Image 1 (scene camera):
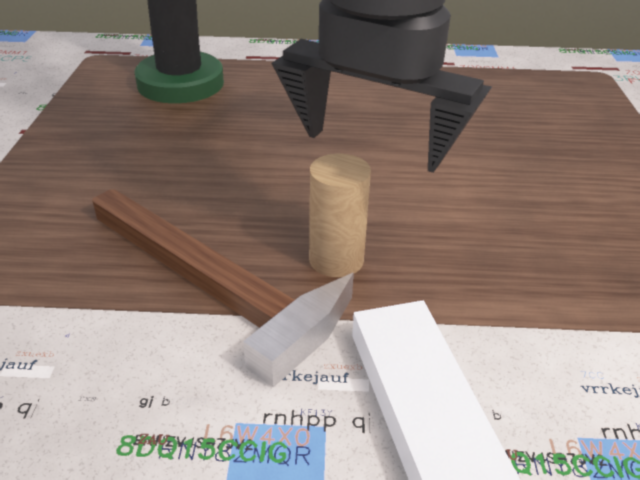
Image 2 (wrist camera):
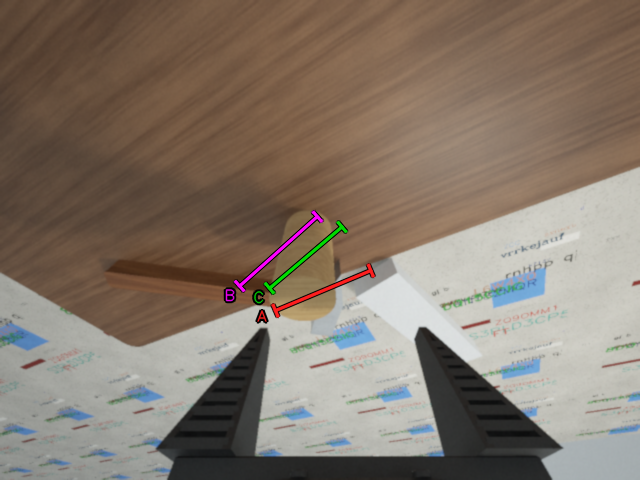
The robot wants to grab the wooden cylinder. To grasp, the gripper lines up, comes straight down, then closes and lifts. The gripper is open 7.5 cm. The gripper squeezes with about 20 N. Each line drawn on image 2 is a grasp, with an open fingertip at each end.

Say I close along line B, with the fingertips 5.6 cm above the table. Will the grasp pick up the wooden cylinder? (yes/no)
no

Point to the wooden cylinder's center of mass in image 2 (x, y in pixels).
(306, 259)
